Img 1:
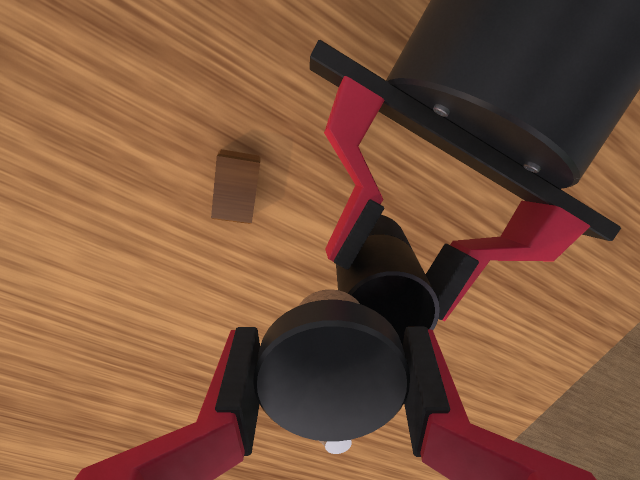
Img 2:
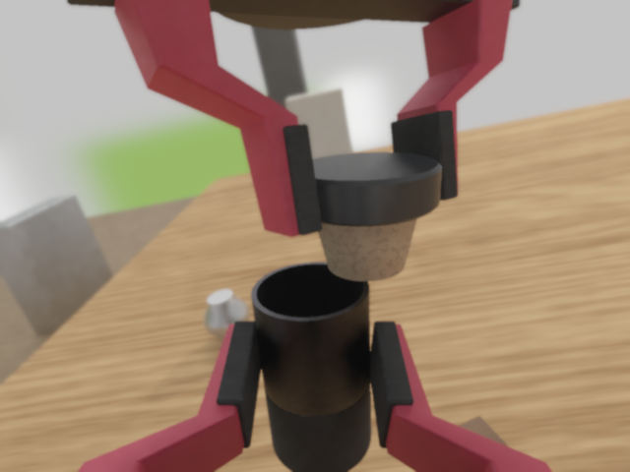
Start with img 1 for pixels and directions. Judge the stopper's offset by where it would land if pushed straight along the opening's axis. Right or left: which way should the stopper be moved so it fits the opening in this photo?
right
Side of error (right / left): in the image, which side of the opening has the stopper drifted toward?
Left
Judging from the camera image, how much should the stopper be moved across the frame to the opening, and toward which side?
19 mm toward the right
